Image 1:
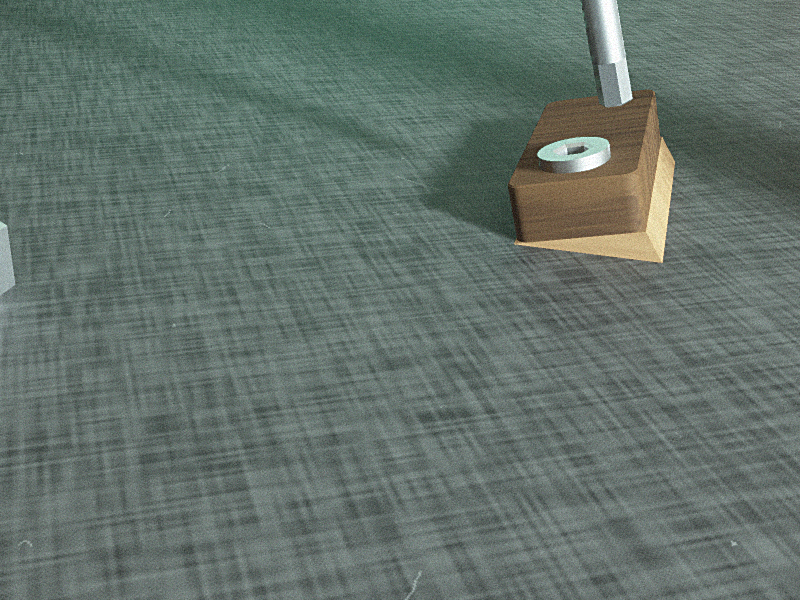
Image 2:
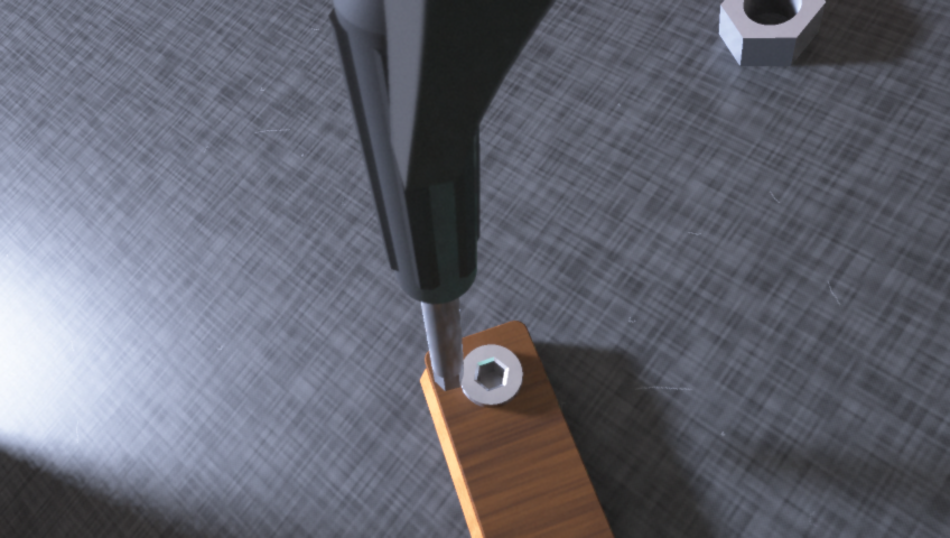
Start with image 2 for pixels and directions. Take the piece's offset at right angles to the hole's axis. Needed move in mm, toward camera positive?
-2.6 mm

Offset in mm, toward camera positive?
2.6 mm

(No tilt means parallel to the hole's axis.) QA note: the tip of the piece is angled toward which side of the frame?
Left

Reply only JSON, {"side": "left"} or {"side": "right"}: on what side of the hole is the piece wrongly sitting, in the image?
{"side": "left"}

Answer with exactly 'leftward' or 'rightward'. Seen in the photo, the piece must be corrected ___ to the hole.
rightward

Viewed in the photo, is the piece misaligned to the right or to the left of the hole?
Left

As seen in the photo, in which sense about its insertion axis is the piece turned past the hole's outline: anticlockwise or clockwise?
clockwise
